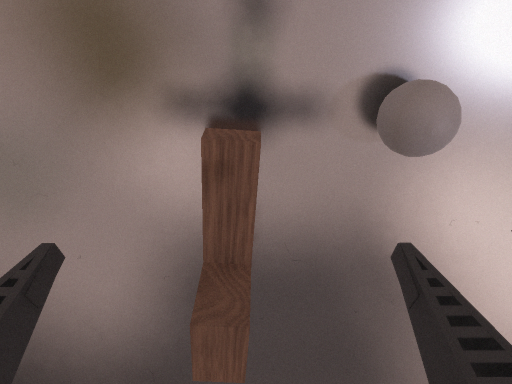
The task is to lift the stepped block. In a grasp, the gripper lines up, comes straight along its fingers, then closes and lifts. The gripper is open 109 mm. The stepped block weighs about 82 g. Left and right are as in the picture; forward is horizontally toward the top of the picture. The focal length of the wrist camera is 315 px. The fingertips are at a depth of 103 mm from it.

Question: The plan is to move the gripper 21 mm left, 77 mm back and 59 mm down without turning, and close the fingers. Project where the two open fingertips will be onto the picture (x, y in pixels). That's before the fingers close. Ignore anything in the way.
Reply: (117, 284) and (295, 283)

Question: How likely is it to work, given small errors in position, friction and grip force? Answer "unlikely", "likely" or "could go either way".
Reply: likely

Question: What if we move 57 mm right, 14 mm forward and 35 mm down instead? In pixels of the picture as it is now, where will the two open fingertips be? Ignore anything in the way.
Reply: (239, 167) and (511, 166)
